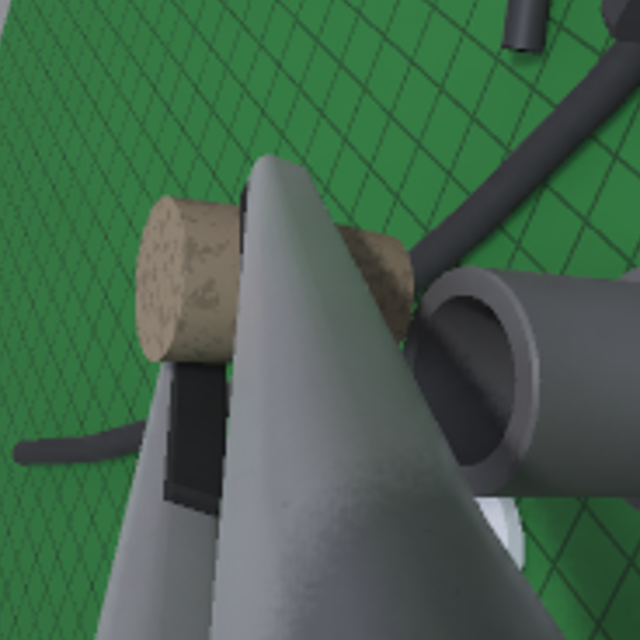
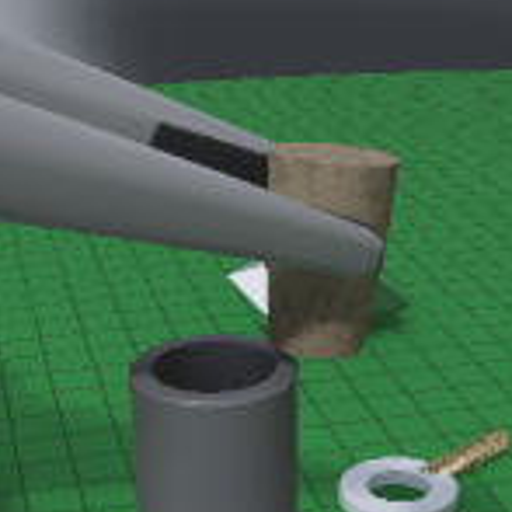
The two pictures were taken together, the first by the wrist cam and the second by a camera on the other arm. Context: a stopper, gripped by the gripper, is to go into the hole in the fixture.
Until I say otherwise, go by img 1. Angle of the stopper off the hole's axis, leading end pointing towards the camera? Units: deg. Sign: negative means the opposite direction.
7.4
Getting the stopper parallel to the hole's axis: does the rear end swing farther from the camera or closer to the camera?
Closer
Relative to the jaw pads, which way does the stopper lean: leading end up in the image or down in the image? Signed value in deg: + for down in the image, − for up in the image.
-7.7
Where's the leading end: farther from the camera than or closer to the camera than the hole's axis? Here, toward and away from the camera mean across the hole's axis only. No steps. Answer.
Farther
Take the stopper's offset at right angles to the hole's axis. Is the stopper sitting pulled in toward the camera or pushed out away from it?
Pushed out away from the camera, 9.7 mm.
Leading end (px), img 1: x=386, y=294
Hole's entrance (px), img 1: x=461, y=379
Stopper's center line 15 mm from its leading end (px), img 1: x=236, y=283
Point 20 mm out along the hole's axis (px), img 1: x=260, y=369
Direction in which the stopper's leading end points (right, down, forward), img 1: [0.93, 0.13, 0.33]
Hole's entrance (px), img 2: x=213, y=365
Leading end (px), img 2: x=315, y=343
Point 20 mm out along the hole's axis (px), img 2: x=210, y=197
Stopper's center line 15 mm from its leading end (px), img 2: x=328, y=217
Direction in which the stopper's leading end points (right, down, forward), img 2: [-0.10, 0.90, 0.43]
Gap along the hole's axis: 1.6 mm
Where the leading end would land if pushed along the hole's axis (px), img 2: x=315, y=356
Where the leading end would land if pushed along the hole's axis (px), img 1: x=400, y=295
